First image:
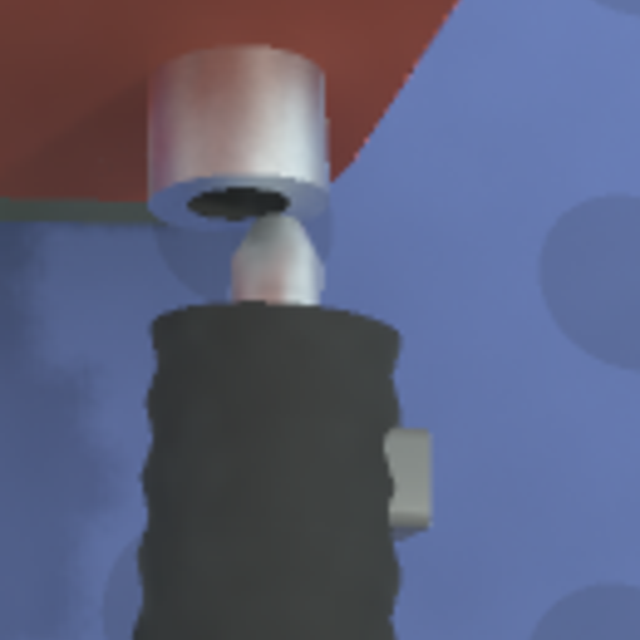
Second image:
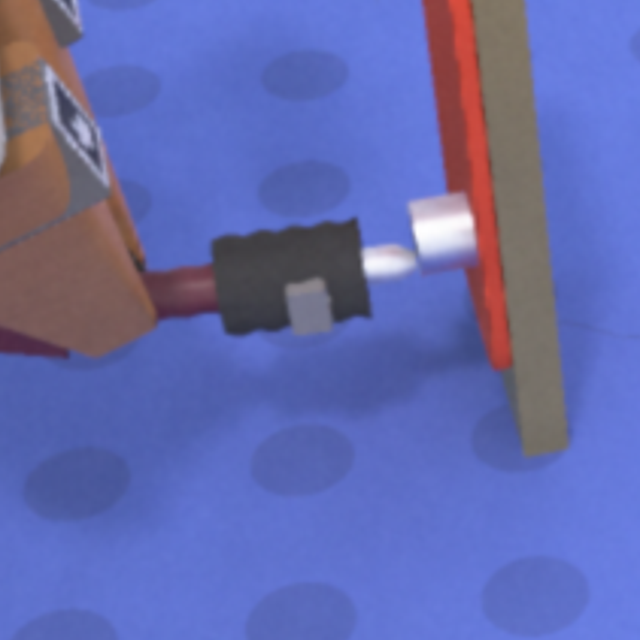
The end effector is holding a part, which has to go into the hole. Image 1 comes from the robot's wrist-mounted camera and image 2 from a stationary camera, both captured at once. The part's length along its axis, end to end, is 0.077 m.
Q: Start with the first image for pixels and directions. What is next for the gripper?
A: Swing the part's back end 4° right, pivoting on its tip. Shift the part 2.8 mm left and 2.7 mm to the near side. Then slide it straight in.
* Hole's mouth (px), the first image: (238, 204)
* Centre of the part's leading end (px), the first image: (277, 222)
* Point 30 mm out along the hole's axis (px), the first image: (252, 630)
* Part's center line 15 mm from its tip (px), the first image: (271, 421)
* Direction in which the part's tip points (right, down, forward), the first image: [0.10, -0.93, 0.35]
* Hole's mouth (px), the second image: (414, 238)
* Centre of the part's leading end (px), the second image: (415, 260)
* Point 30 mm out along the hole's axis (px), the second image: (239, 270)
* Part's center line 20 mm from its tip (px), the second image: (298, 276)
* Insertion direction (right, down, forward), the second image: [0.95, -0.18, 0.24]
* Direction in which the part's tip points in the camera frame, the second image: [0.97, -0.14, 0.19]
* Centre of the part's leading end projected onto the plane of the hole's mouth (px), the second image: (419, 259)
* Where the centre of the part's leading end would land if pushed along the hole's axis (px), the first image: (277, 214)
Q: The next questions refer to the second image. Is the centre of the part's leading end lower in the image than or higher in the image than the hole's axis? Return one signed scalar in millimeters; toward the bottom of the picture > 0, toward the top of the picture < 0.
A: 3.7
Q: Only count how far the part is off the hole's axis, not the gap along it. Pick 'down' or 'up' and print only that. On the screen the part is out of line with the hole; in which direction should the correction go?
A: up
